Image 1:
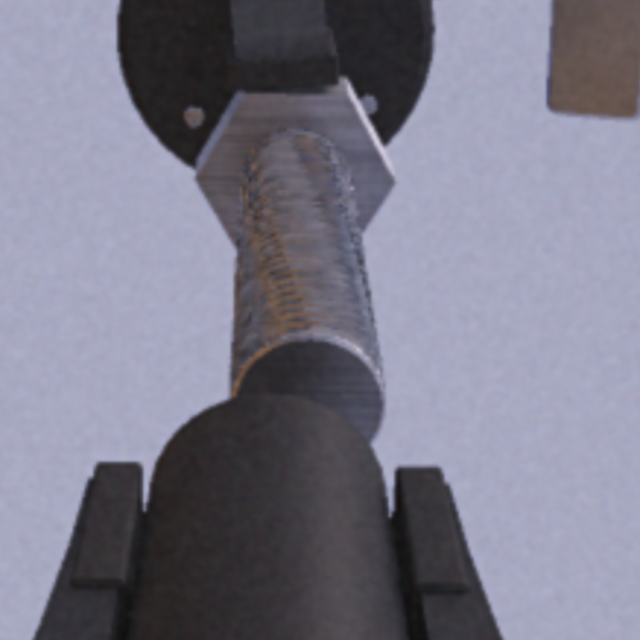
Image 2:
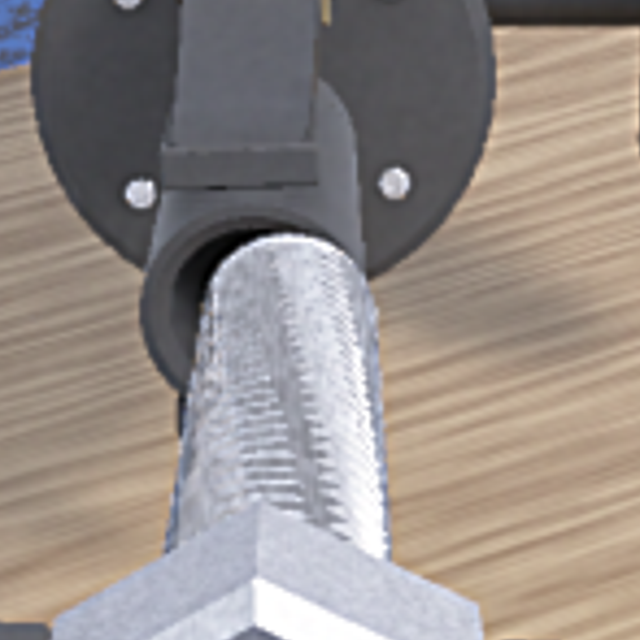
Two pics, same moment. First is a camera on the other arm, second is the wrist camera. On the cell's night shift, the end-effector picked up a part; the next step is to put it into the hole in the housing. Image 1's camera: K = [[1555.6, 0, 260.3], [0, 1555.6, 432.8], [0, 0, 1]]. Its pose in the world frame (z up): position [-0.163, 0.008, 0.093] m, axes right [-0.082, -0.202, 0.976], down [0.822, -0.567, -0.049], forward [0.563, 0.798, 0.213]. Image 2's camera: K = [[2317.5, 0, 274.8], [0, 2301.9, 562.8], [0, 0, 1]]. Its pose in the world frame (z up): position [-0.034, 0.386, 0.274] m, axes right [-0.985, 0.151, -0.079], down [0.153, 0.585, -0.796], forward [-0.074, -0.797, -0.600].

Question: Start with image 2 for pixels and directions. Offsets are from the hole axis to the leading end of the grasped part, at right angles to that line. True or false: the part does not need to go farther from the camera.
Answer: False

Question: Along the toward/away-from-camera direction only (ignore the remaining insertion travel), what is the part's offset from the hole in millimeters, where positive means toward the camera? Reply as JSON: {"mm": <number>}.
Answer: {"mm": 5.3}

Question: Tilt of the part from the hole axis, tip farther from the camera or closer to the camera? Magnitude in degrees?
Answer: 0°

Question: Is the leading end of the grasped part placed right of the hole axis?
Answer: yes

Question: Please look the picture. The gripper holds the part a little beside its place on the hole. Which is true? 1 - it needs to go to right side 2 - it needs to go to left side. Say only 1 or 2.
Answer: 2

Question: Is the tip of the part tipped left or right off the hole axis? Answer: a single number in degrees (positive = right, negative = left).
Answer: 0

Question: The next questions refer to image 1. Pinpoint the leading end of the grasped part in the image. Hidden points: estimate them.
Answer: (308, 408)

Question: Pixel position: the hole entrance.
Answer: (267, 501)

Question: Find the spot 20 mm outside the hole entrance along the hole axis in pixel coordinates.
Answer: (267, 425)

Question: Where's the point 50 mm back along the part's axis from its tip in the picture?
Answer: (300, 269)

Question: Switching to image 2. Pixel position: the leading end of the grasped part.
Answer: (288, 315)

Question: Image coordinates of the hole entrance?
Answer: (253, 314)

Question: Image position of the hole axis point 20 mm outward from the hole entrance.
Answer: (249, 370)

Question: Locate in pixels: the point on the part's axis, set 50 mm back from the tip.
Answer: (281, 484)

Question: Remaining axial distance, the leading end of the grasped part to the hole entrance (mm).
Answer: 15.7 mm

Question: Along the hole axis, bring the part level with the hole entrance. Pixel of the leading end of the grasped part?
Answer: (289, 273)

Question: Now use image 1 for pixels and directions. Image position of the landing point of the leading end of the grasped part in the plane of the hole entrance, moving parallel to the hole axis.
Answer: (311, 466)
